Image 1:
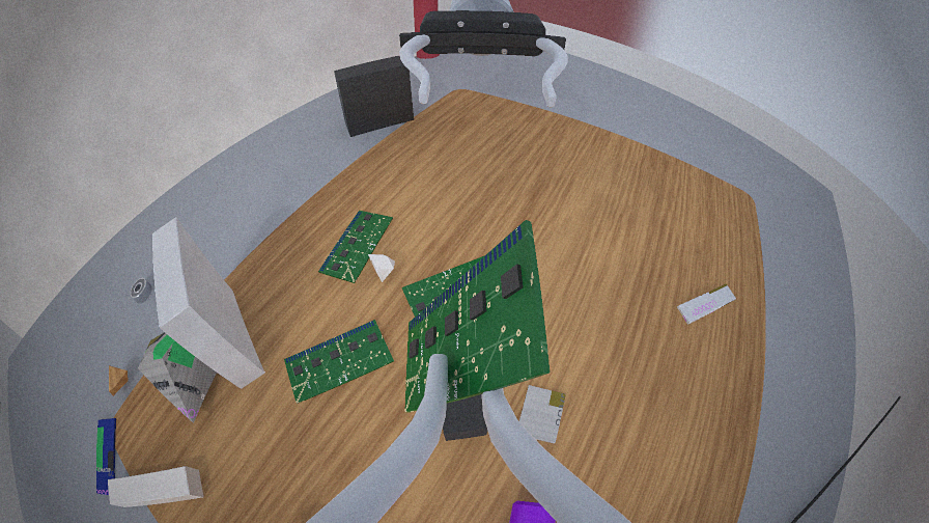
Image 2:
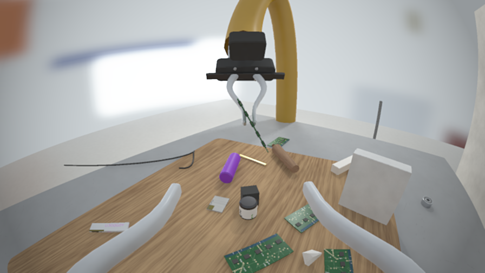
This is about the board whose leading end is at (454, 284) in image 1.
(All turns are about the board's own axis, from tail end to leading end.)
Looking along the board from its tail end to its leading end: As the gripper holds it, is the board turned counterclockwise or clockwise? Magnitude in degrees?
Clockwise, 29°
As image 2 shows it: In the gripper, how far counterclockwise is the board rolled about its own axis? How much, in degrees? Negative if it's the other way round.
+29
